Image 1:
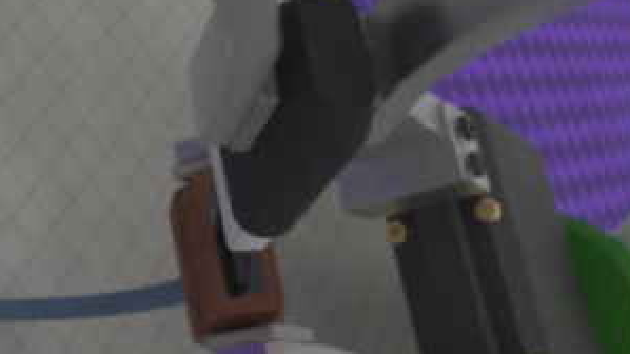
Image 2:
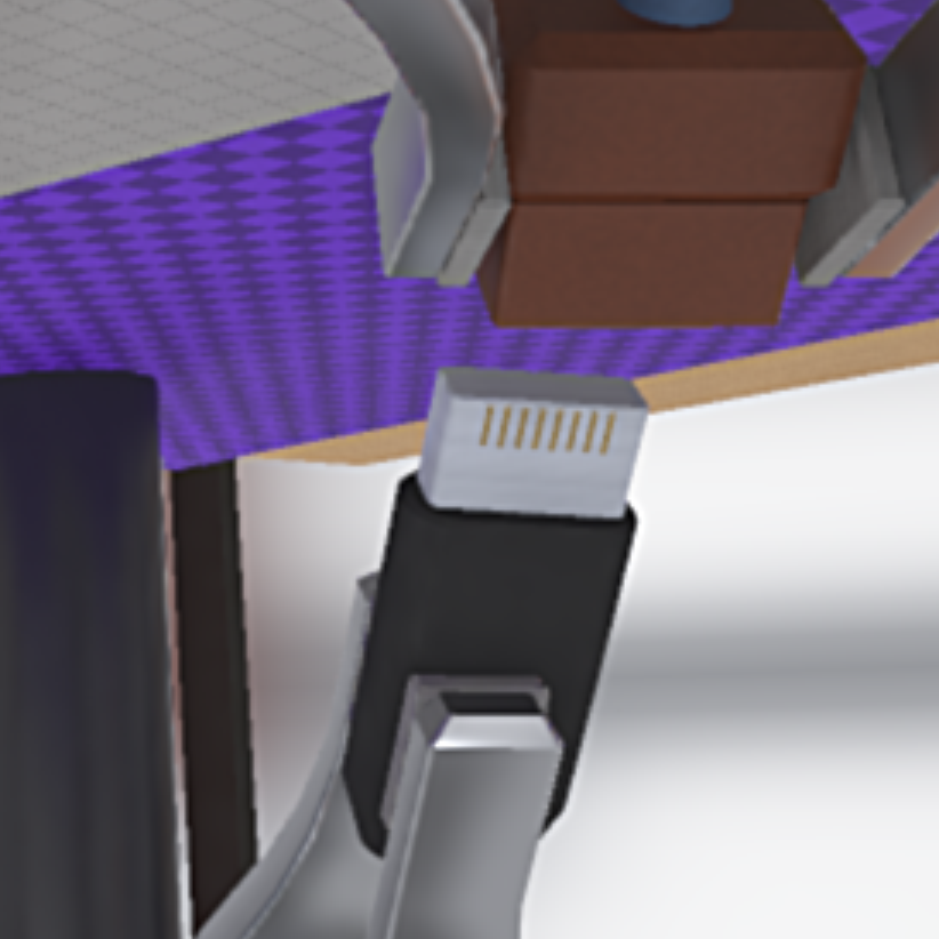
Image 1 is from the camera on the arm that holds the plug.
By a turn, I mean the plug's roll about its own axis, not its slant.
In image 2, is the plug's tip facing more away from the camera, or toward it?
toward
